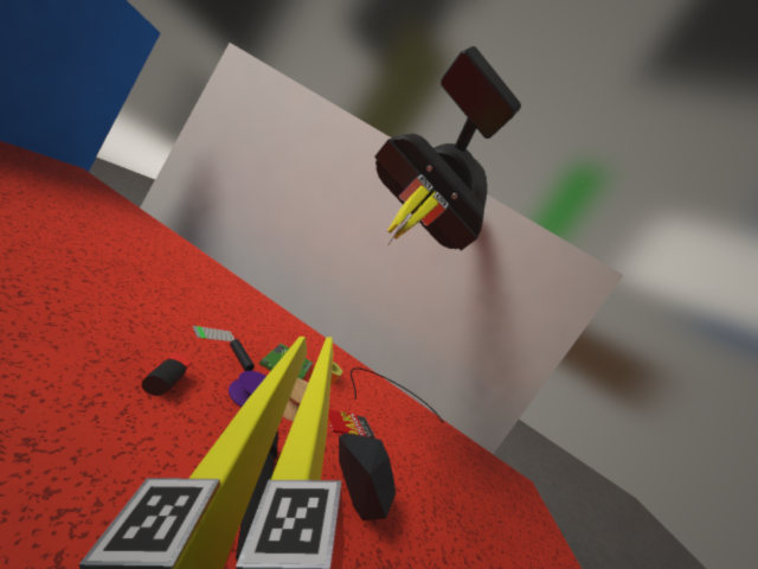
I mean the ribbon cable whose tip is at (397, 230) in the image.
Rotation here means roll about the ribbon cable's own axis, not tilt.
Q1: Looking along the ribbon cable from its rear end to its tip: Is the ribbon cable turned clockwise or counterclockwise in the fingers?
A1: clockwise

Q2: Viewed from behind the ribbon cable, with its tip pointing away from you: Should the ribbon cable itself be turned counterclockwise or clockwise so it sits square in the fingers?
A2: counterclockwise

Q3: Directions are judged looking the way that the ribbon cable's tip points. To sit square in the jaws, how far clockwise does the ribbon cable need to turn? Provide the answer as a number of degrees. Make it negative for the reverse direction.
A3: -13

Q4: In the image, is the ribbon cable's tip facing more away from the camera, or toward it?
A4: toward
